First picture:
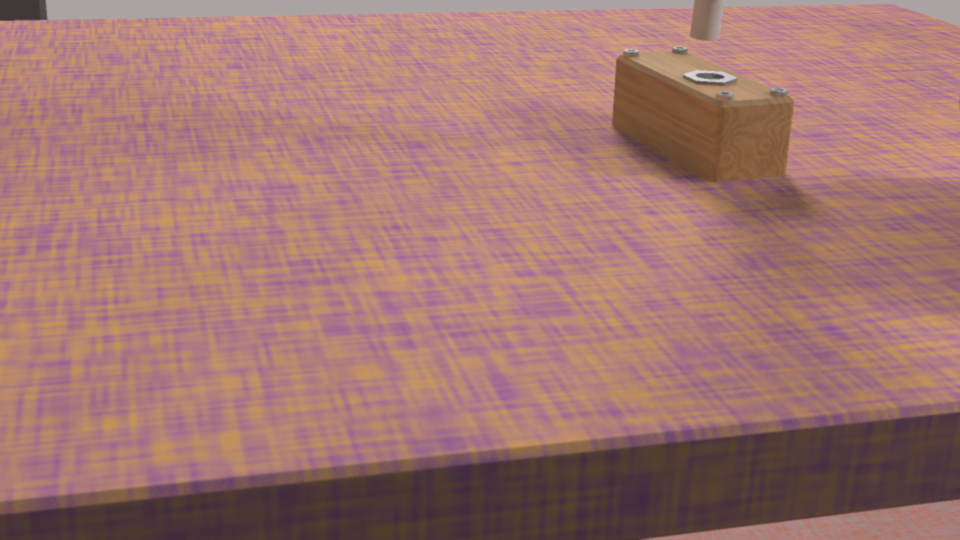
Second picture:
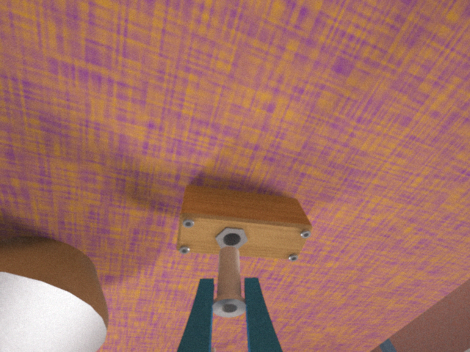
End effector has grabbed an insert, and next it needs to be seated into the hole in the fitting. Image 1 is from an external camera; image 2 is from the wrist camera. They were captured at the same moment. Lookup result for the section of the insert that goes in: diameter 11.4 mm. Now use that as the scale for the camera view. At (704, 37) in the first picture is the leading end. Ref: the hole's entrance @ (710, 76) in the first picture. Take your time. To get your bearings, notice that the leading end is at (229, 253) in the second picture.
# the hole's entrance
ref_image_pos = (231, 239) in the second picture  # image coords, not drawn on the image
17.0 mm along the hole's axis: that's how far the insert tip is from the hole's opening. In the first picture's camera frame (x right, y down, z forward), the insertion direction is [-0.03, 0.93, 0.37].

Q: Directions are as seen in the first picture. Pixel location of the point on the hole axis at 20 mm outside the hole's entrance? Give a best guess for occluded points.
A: (714, 26)
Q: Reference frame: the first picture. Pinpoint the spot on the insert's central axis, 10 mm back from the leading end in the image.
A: (707, 11)
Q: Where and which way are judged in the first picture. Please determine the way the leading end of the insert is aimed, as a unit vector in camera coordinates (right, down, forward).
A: [-0.07, 0.91, 0.42]
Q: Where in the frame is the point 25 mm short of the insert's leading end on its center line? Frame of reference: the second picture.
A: (229, 297)
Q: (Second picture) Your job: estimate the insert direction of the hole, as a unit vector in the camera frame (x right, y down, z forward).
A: [-0.09, -0.52, 0.85]
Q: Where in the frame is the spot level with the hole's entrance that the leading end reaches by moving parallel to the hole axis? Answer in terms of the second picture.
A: (227, 231)
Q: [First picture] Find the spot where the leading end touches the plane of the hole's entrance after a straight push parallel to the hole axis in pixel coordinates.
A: (700, 79)
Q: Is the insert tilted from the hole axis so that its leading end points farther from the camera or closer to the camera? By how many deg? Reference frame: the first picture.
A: Farther, 3 degrees
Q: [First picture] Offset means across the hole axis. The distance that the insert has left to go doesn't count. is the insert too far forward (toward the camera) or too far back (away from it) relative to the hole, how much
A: too far forward, 7.5 mm
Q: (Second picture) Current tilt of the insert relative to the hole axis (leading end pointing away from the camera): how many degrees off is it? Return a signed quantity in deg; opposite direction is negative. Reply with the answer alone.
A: 0
